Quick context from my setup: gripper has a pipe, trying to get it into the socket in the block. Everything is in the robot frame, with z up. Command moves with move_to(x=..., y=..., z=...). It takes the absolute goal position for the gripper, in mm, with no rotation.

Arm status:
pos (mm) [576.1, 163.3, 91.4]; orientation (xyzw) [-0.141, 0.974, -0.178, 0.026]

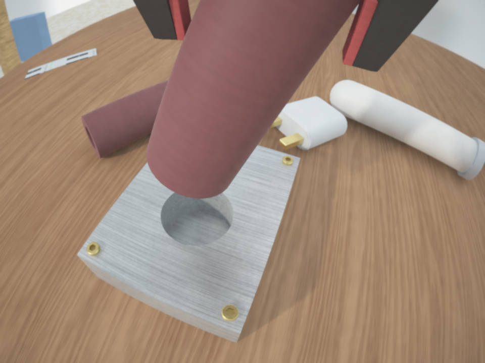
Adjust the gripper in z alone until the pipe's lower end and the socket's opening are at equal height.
move_to(x=576.1, y=163.3, z=62.0)
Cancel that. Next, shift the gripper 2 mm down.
move_to(x=576.1, y=163.3, z=89.4)
